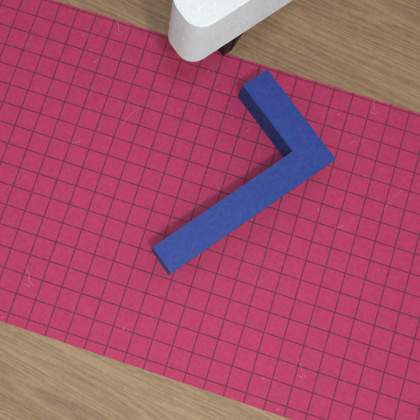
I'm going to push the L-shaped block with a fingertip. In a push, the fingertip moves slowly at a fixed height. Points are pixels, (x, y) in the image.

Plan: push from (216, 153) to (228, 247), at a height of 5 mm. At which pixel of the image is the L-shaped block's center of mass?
(252, 178)

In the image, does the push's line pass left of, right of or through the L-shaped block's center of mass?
Left of it

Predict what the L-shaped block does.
It slides, and turns counterclockwise by about 20° (seen from above).
